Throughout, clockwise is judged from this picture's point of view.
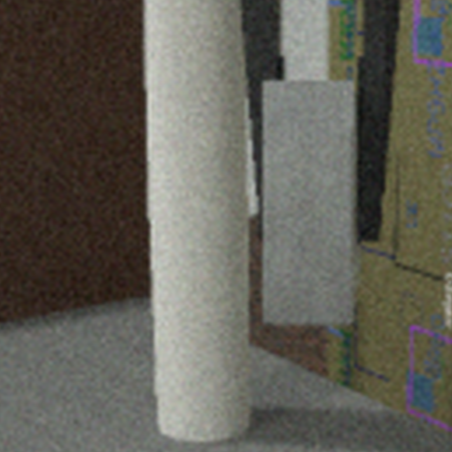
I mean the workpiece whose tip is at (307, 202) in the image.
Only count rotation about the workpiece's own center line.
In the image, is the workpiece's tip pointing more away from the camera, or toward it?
Toward
